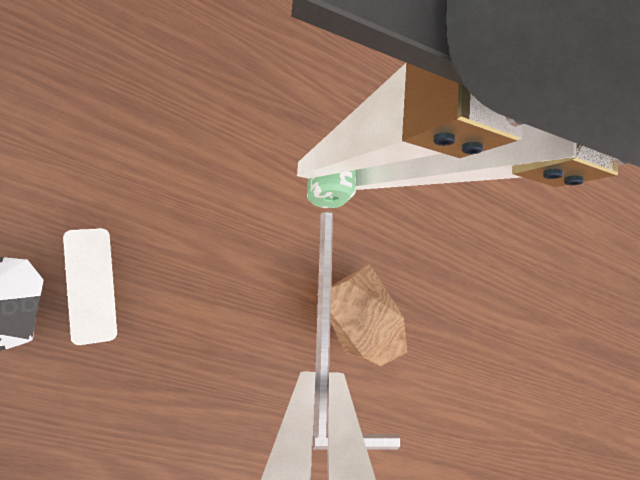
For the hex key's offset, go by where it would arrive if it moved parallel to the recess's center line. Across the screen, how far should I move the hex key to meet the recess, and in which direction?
1 mm to the right

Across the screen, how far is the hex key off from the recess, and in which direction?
1 mm to the left

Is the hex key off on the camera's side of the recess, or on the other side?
the camera's side
